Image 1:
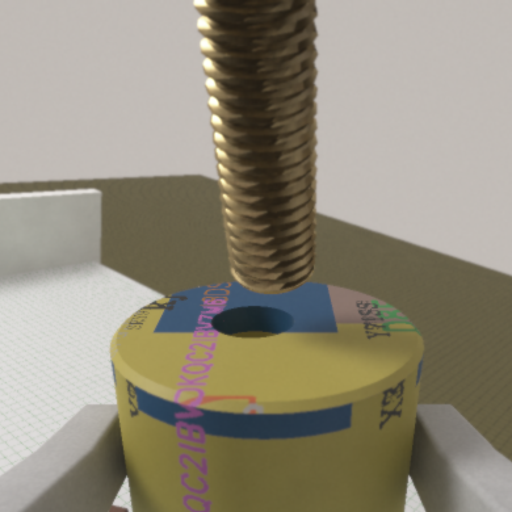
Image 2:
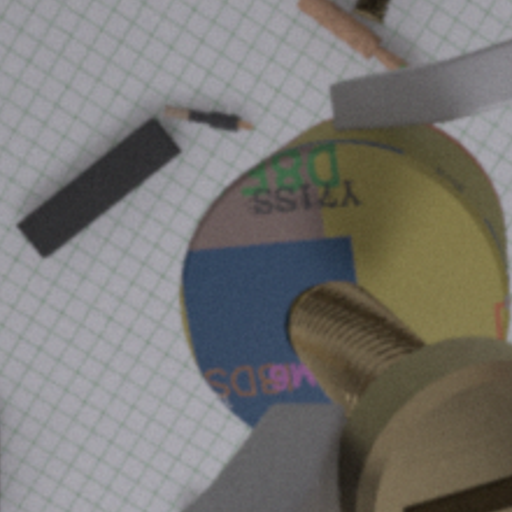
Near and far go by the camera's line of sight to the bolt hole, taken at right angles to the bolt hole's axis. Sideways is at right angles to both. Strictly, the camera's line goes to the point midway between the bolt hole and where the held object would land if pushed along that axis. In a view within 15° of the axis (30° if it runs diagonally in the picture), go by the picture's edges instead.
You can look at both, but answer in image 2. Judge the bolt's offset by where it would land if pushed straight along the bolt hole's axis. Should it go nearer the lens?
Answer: No
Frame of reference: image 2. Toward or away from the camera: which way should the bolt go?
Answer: Away from the camera
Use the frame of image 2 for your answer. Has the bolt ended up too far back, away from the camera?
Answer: No
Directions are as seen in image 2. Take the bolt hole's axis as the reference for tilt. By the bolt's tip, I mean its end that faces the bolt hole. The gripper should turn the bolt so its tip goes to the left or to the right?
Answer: So the tip goes to the right.
